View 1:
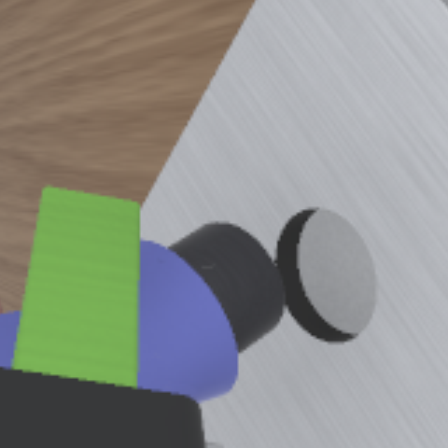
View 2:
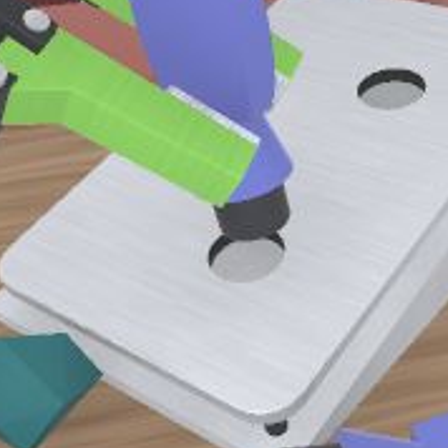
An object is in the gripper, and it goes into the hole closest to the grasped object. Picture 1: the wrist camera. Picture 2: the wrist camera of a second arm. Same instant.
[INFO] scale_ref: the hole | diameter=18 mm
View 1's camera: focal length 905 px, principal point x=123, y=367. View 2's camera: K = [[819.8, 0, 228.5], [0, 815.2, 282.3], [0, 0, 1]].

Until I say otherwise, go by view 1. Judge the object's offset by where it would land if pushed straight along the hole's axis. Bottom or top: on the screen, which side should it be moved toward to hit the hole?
bottom
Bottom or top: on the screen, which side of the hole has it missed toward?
top
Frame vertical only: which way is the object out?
Toward the top
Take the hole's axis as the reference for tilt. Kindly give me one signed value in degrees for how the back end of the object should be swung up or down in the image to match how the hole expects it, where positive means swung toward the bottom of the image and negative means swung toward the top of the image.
-14°
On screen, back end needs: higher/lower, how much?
Higher, 14°
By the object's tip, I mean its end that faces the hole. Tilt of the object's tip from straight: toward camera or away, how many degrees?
Toward, 3°
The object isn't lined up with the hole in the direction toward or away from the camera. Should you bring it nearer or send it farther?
Nearer
